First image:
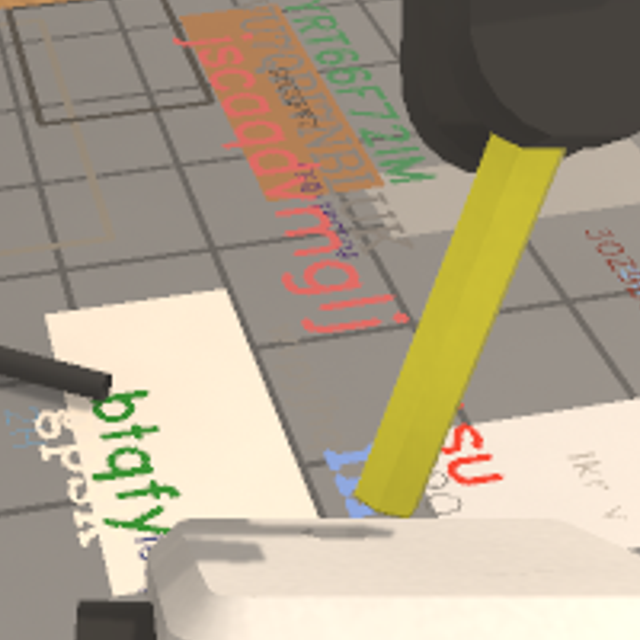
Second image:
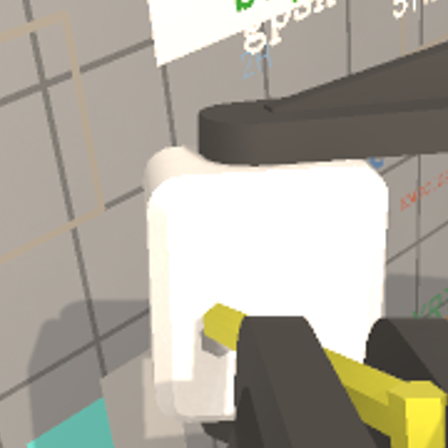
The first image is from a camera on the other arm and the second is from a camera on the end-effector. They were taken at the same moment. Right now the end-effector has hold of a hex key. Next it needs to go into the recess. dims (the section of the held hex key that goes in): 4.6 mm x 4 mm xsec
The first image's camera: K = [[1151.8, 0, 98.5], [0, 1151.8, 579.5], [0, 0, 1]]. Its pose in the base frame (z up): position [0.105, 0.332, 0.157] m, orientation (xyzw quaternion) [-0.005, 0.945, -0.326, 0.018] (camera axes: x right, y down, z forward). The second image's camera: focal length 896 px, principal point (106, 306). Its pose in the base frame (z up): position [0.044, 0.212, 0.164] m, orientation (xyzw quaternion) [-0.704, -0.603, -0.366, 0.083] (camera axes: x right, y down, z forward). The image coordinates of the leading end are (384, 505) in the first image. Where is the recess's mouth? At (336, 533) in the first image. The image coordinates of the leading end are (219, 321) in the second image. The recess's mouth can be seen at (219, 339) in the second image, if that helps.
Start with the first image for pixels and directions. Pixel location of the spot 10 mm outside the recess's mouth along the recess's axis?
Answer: (344, 384)
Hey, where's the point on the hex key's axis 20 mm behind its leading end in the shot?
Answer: (502, 208)
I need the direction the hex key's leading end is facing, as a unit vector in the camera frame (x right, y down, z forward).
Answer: [-0.24, 0.86, 0.46]
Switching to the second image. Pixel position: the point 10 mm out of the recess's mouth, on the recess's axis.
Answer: (229, 379)
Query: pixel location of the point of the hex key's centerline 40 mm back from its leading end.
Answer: (410, 414)
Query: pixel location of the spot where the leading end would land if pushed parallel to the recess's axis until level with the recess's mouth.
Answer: (217, 314)
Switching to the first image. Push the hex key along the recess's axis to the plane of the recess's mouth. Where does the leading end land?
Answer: (382, 532)
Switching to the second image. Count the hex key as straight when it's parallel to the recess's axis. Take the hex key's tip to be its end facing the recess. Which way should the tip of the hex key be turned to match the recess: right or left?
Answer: Right
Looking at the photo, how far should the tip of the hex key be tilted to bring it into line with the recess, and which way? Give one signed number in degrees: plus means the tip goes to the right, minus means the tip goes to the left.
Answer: 17°
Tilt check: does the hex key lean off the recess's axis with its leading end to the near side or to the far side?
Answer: Far side
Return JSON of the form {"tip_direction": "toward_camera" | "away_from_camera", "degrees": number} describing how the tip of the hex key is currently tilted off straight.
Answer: {"tip_direction": "away_from_camera", "degrees": 11}
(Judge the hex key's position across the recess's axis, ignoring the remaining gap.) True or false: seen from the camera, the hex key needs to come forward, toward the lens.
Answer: False
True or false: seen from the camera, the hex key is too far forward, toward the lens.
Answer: True
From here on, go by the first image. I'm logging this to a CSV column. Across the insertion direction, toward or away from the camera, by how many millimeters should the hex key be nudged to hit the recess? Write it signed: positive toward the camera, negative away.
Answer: 1
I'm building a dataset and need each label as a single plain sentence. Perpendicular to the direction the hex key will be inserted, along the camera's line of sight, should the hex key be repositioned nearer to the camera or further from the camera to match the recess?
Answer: It should be repositioned nearer to the camera.
